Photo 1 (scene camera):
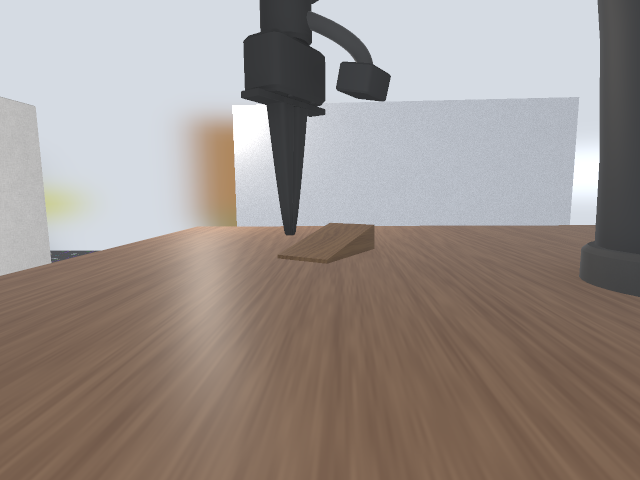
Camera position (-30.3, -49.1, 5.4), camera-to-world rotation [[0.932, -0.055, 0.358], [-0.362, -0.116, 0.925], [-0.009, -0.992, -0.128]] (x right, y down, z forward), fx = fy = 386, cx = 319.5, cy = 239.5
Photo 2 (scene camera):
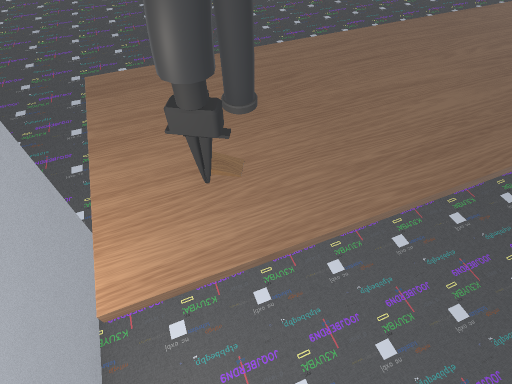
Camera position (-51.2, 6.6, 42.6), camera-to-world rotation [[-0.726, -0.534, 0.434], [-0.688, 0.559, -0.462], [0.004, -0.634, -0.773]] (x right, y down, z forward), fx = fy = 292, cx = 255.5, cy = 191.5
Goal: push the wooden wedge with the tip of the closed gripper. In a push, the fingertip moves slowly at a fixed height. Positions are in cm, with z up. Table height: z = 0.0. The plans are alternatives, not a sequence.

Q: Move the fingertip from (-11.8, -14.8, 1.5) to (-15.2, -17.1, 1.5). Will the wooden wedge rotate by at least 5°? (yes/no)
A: no

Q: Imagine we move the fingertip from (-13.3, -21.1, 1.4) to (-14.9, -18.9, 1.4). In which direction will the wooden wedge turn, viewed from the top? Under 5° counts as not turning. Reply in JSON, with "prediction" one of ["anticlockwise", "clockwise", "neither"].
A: {"prediction": "anticlockwise"}

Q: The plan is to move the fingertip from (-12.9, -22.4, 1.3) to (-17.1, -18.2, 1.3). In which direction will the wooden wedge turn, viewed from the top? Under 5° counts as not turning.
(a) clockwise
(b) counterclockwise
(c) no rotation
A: c

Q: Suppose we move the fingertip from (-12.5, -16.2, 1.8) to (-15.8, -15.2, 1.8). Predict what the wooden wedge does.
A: It slides, and turns counterclockwise by about 10° (seen from above).

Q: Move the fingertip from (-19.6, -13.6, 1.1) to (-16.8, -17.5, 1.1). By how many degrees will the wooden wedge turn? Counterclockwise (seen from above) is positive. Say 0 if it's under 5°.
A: -7

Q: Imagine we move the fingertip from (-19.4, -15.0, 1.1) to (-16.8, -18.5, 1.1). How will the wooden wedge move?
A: It slides along with almost no turn.

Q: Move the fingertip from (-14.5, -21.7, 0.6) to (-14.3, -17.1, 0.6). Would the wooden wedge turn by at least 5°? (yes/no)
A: yes

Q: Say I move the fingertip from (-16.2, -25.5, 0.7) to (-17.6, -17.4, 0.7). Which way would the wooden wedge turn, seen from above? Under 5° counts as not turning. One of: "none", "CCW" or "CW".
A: CW

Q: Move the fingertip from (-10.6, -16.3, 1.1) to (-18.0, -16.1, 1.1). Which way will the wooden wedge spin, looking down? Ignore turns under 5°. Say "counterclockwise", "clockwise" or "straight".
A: counterclockwise
